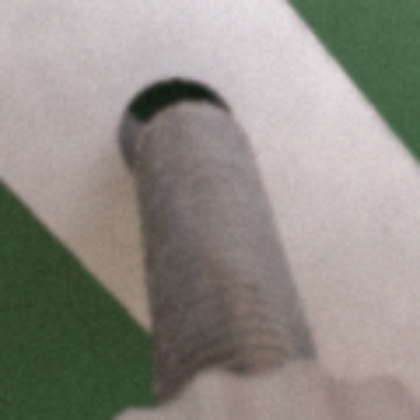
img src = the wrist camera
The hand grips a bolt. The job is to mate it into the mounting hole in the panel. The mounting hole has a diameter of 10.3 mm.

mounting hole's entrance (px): (178, 137)
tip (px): (193, 158)
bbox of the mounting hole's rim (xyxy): [117, 77, 237, 195]
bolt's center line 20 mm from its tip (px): (213, 257)

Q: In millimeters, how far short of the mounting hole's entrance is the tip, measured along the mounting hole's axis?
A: Can't tell exactly when looking along the axis: probably 3 to 17 mm. A look from the side would help.
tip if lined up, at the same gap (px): (181, 158)
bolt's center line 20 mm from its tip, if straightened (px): (208, 234)
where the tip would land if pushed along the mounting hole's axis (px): (189, 137)

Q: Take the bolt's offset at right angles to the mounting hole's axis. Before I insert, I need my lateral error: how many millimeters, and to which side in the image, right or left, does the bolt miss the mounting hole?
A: 1.0 mm, right

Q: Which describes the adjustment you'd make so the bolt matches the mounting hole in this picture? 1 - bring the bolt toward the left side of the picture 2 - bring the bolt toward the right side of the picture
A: 1

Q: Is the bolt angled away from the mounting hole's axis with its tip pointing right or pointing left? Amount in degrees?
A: 1° left

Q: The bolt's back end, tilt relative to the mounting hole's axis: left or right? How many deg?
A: 1° right

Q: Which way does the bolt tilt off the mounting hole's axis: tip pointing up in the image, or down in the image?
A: up
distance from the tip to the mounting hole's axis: 1.0 mm
